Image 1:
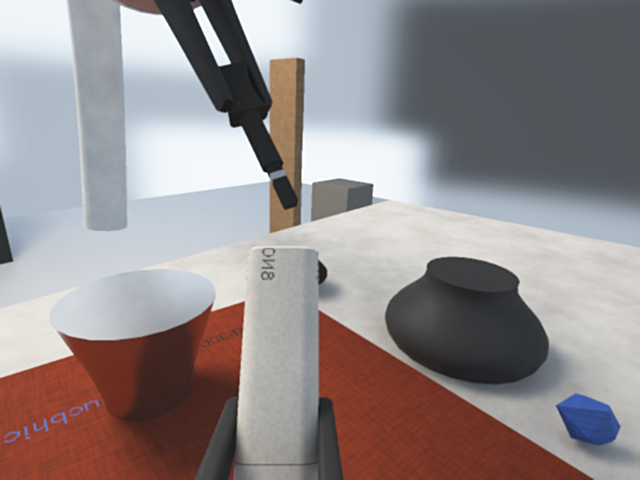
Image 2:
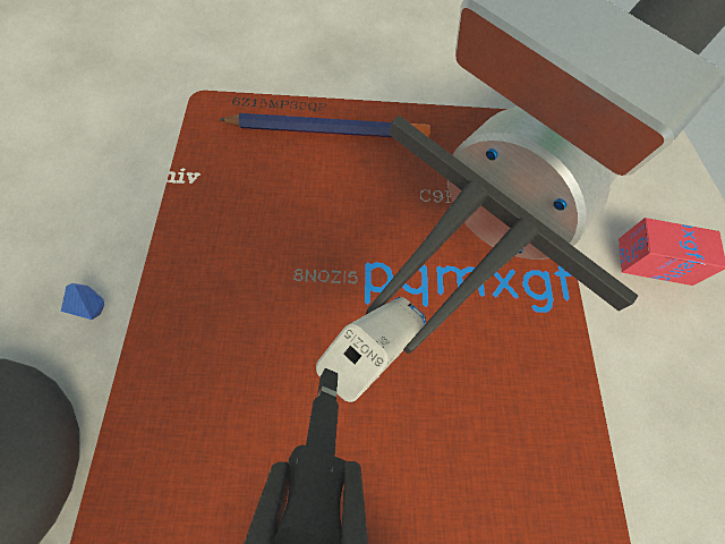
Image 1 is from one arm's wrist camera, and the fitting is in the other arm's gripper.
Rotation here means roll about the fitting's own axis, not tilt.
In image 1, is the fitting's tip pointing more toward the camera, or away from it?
Toward
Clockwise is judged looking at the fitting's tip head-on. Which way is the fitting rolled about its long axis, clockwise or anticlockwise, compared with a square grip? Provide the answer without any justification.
Anticlockwise
